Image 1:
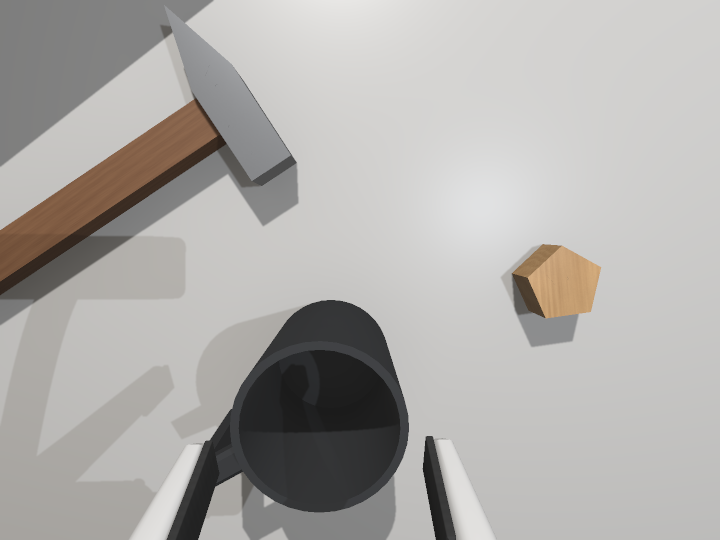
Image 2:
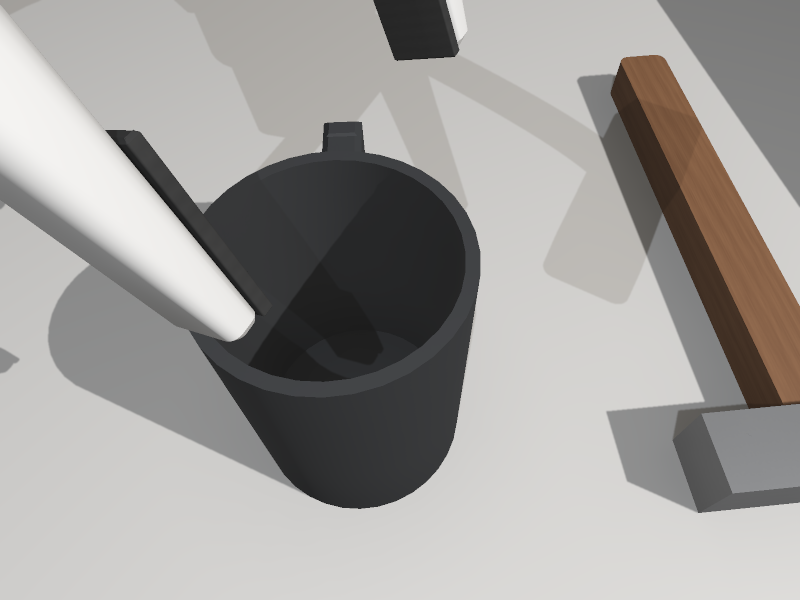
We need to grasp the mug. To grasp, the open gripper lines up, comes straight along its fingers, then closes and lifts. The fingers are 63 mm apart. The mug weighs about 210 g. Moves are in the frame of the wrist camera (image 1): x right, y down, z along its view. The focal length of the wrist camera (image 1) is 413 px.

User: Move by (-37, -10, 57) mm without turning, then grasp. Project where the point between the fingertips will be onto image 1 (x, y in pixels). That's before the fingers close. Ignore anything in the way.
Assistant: (250, 374)

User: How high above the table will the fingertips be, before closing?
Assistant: 75 mm

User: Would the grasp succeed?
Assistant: Yes.

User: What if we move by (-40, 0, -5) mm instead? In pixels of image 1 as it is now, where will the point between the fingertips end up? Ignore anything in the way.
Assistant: (184, 461)

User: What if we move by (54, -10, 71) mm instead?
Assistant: (449, 366)

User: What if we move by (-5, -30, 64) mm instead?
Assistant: (322, 326)
